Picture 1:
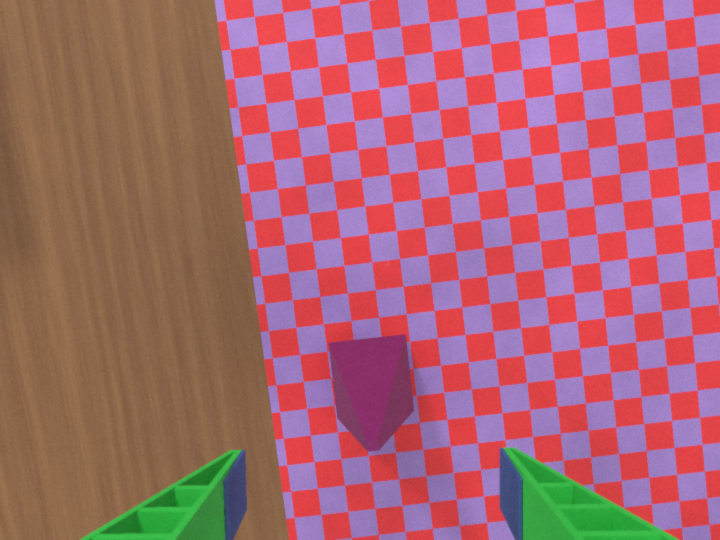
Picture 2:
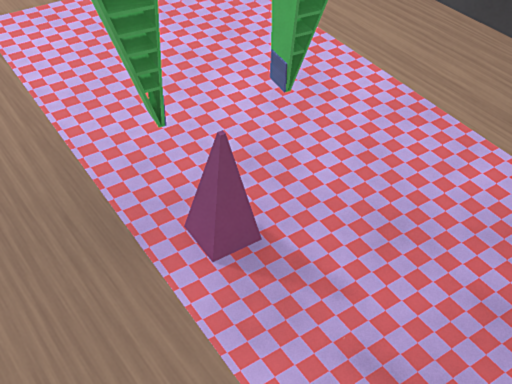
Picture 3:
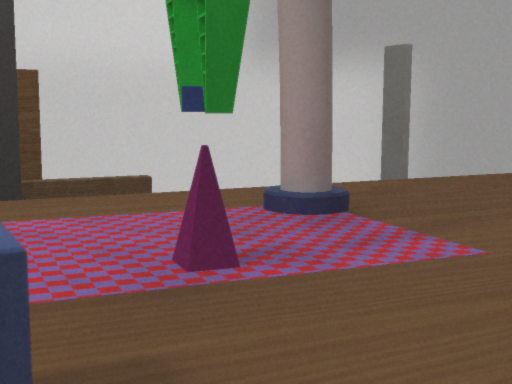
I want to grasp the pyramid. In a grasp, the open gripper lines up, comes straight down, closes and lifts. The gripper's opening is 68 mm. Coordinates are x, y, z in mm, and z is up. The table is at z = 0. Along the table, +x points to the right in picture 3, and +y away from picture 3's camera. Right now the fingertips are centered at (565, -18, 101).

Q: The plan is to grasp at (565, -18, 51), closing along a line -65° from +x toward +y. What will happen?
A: It's held firmly, and lifts cleanly.
